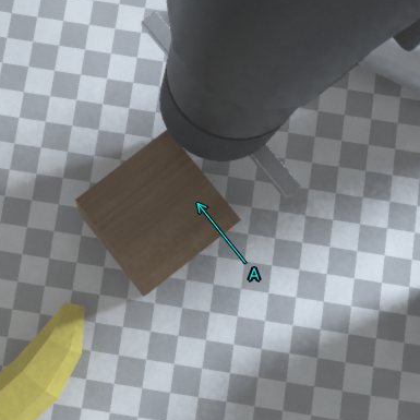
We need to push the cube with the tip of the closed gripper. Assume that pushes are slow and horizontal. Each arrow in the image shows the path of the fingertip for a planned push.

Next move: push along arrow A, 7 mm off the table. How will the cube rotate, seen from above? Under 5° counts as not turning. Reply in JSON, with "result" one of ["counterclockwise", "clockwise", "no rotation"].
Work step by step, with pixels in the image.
The push goes from (245, 262) to (197, 203).
In the image, it goes mostly up.
The center of mass is at (154, 217). Projected to the push's height, it's at (152, 222).
The push's line passes right of the center of mass.
Pushing up, right of the center of mass, turns it counterclockwise.
Answer: {"result": "counterclockwise"}
